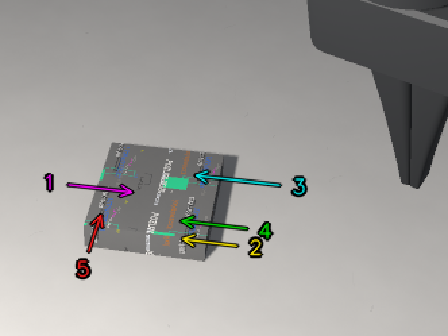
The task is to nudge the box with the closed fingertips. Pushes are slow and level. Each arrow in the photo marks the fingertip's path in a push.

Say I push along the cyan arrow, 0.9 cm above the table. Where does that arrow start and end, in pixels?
From (279, 185) to (196, 175)

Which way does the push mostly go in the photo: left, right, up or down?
left

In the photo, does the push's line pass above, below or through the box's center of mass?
Above it

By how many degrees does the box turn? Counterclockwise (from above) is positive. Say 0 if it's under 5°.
16
